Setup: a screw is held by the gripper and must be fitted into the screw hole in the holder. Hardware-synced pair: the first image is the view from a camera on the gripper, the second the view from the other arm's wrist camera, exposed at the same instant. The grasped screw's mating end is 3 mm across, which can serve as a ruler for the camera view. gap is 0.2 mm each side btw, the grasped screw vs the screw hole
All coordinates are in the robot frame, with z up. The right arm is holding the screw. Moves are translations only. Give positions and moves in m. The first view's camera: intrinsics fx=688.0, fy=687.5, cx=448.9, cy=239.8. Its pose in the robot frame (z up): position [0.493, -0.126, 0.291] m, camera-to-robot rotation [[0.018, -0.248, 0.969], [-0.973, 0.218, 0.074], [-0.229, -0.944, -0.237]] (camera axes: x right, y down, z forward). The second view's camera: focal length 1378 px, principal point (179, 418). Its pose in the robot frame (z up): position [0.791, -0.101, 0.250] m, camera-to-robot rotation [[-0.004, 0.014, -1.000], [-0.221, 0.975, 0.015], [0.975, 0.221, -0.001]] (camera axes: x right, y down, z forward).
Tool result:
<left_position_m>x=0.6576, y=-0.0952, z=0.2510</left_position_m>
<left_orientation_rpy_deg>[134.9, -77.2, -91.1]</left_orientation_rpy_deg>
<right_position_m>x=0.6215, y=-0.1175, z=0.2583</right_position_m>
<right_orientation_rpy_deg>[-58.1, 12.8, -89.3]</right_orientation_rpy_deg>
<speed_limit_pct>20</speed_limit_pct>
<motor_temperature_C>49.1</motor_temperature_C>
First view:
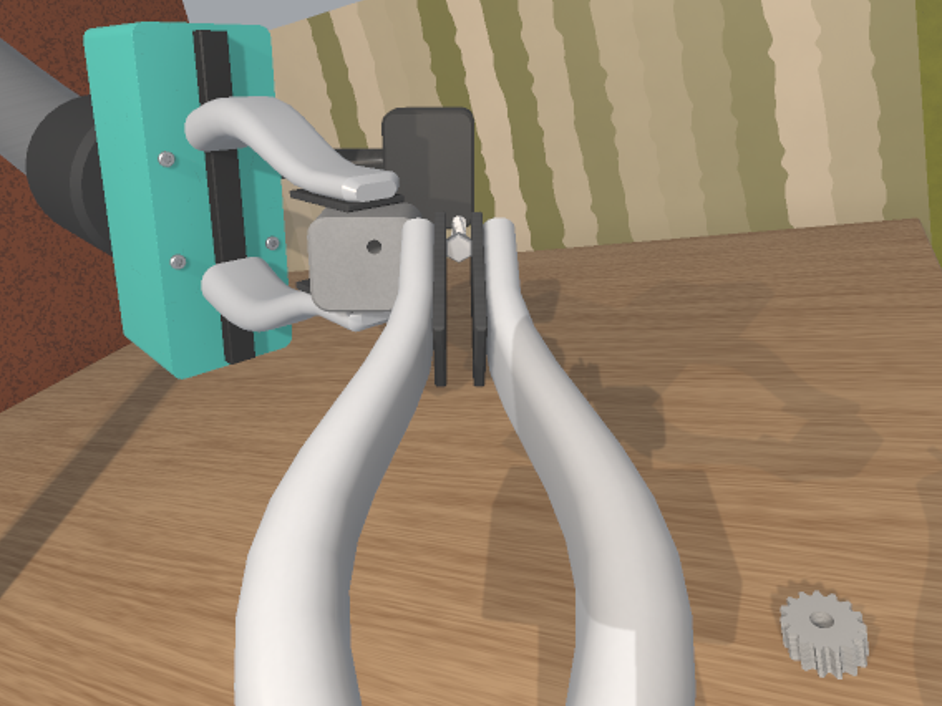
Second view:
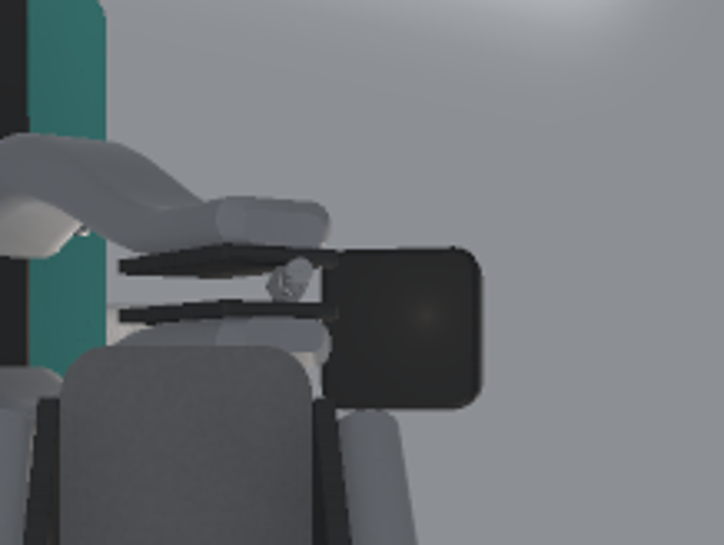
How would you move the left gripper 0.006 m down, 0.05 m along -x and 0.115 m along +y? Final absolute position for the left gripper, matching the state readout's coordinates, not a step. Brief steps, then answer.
Now at x=0.6576, y=-0.0952, z=0.2510
Move by x=-0.0500, y=0.1150, z=-0.0060
x: 0.6576 - 0.0500 = 0.6076
y: -0.0952 + 0.1150 = 0.0198
z: 0.2510 - 0.0060 = 0.2450
Answer: x=0.6076, y=0.0198, z=0.2450
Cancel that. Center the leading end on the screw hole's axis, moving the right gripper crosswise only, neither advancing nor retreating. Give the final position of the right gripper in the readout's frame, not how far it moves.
x=0.6213, y=-0.0966, z=0.2547
